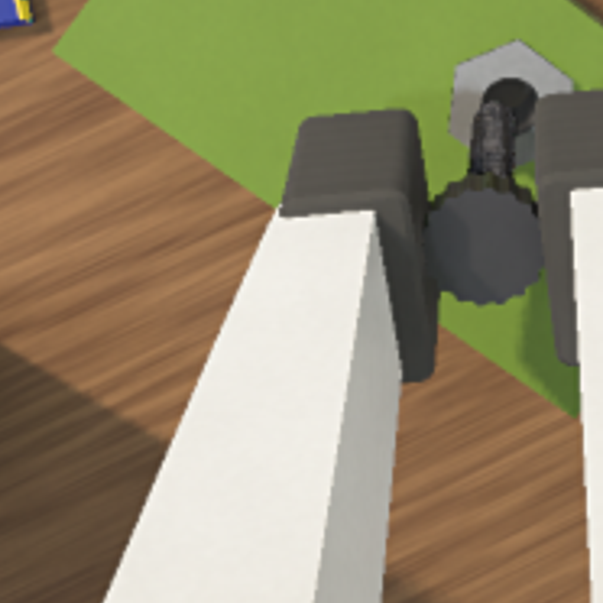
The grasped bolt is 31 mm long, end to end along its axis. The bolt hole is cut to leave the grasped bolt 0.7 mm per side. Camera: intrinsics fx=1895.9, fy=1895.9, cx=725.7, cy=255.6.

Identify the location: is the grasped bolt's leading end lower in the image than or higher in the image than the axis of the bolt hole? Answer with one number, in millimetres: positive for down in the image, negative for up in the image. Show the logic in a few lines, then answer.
Tip at (495, 121), bolt hole at (510, 107)
Gap along the axis ≈ 0.7 mm
Pushed straight in, it lands at (494, 120)
Its miss has a component of 13.2 px down in the image
Scale that way ≈ 10.96 px/mm
Offset = 13.2 / 10.96 = 1.2 mm
=> 1.2
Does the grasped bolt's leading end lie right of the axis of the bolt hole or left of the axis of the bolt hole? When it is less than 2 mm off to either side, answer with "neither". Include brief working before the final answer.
Tip at (495, 121), bolt hole at (510, 107)
Gap along the axis ≈ 0.7 mm
Pushed straight in, it lands at (494, 120)
Its miss has a component of 16.3 px left
Scale that way ≈ 11.1 px/mm
Offset = 16.3 / 11.1 = 1.5 mm
=> neither
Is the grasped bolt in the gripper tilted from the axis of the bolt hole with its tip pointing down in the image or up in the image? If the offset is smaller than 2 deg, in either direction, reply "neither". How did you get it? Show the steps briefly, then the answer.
Tip at (495, 121)
30 mm back along its center line: (485, 242)
If it were straight, that would be at (503, 177)
The difference has a component of 66.3 px down in the image
At about 13.05 px/mm, that's 66.3 / 13.05 = 5.1 mm
Its tail end leans asin(5.1 / 30) = 10° that way, so its tip points up in the image
=> up
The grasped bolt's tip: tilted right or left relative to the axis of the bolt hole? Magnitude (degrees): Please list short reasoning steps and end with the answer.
Tip at (495, 121)
30 mm back along its center line: (485, 242)
If it were straight, that would be at (503, 177)
The difference has a component of 20.3 px left
At about 13.37 px/mm, that's 20.3 / 13.37 = 1.5 mm
Its tail end leans asin(1.5 / 30) = 3° that way, so its tip points right
=> right, 3 deg
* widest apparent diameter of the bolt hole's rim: 60 px
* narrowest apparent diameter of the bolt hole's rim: 59 px
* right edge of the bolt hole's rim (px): (540, 106)
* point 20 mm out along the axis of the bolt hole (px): (518, 139)
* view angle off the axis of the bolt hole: 8 deg
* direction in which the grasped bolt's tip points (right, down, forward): [-0.09, -0.37, 0.92]
